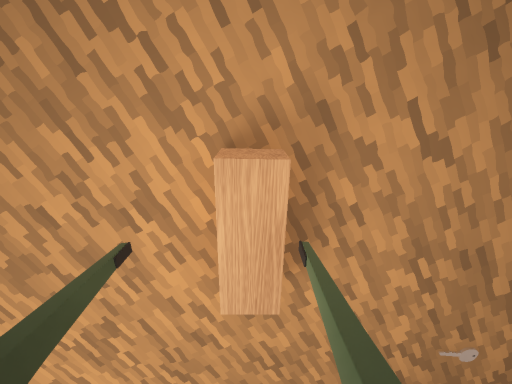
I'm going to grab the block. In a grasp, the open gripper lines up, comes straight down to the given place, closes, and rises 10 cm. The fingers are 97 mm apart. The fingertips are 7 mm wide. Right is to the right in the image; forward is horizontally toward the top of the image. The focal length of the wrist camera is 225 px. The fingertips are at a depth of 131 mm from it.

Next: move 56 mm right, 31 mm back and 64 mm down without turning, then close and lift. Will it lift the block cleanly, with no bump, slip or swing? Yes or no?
No

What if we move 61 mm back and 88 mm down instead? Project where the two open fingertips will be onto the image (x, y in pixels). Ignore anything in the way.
[185, 248] and [278, 247]

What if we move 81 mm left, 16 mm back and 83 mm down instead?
[92, 212] and [195, 211]
